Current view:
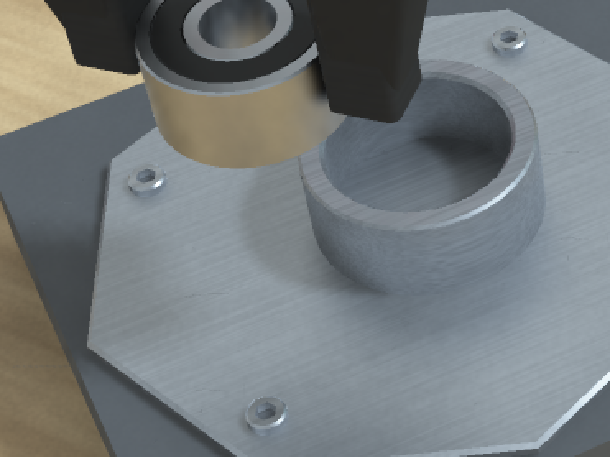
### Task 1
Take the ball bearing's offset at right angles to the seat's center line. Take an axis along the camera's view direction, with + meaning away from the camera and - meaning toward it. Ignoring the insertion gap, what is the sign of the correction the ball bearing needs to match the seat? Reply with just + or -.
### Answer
+
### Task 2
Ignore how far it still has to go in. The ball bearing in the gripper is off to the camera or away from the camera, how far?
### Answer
To the camera, 12 mm.
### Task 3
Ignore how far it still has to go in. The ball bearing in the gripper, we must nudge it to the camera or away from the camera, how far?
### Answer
Away from the camera, 12 mm.
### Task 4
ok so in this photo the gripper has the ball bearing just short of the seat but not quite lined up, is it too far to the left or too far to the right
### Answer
too far to the left
